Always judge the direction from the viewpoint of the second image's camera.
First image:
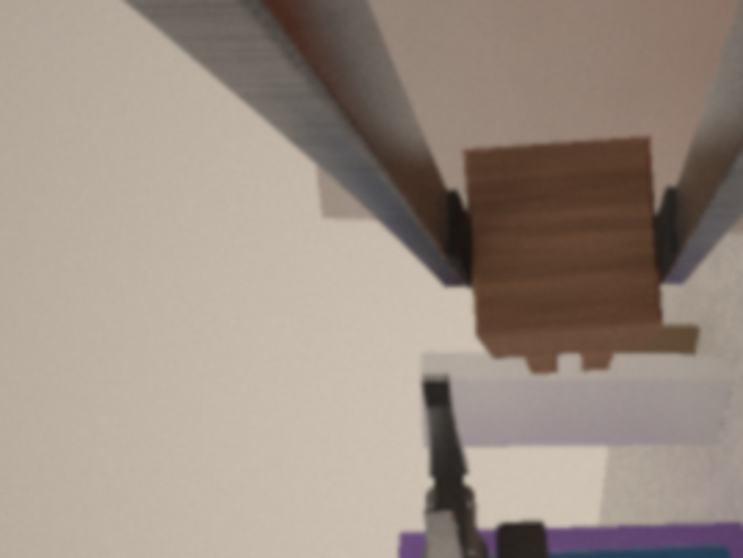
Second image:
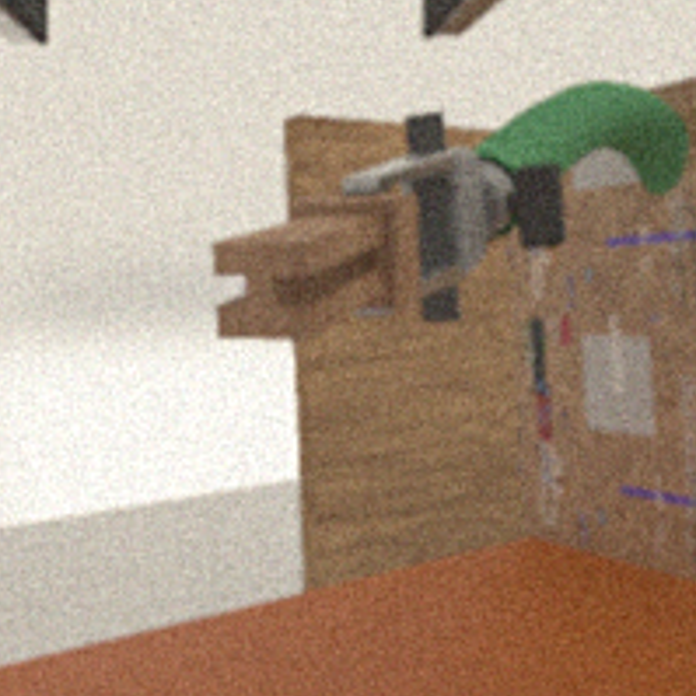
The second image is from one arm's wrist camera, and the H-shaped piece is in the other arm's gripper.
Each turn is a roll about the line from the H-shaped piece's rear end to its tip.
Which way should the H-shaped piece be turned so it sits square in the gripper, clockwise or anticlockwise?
Anticlockwise
